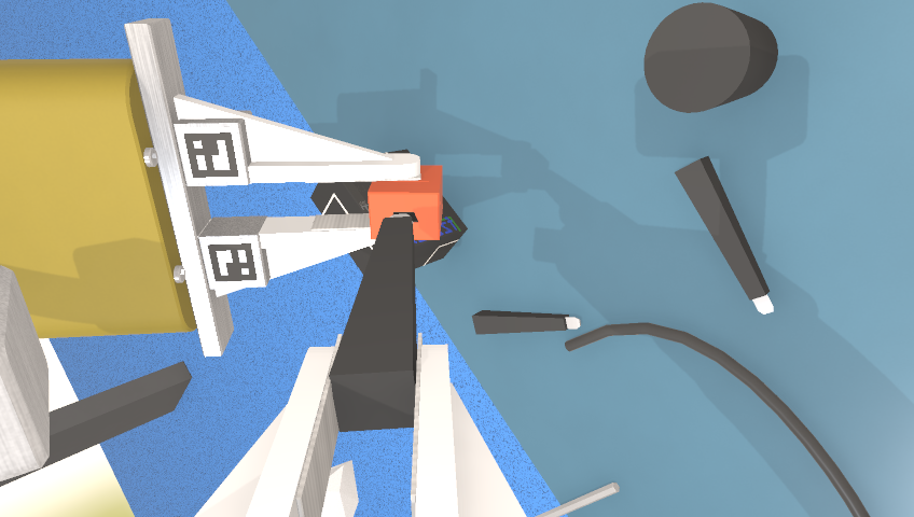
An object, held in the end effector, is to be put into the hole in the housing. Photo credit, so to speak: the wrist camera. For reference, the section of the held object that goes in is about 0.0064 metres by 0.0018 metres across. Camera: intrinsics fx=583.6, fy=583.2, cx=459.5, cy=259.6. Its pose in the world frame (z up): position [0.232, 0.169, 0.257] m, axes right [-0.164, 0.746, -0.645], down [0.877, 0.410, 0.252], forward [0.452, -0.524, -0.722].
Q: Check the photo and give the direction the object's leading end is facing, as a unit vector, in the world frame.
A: [0.01, -0.68, -0.73]
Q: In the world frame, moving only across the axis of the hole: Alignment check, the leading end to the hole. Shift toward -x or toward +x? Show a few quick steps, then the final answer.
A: Move to the right ≈ 1.0 mm, along [0.11, 0.76, -0.64]
Move away from the viewer ≈ 4.8 mm, along [0.99, -0.08, 0.07]
x: 1.0 × 0.11 + 4.8 × 0.99 = 4.9 mm
=> +x
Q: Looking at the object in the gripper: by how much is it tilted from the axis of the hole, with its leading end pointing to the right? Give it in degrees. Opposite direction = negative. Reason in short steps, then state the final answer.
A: Leading end at [400, 216]
50 mm back along its center line: [385, 327]
If it were straight, that would be at [371, 327]
The difference has a component of 13.4 px to the right
At about 5.75 px/mm, that's 13.4 / 5.75 = 2.3 mm
Its rear end leans asin(2.3 / 50) = 3° that way, so its leading end points to the left
=> -3
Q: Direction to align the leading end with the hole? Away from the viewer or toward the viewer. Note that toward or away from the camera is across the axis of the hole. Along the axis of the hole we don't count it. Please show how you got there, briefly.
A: Leading end at [400, 216], hole at [404, 217]
Gap along the axis ≈ 10.8 mm
Pushed straight in, it lands at [404, 200]
Its miss has a component of 16.5 px toward the viewer
Scale that way ≈ 3.42 px/mm
Offset = 16.5 / 3.42 = 4.8 mm
=> away
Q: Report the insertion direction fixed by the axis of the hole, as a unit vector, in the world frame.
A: [0.00, -0.65, -0.76]
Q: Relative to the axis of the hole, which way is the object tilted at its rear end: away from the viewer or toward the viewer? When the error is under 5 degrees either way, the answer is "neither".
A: neither
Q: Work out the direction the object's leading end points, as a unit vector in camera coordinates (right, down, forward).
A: [-0.04, -0.46, 0.89]
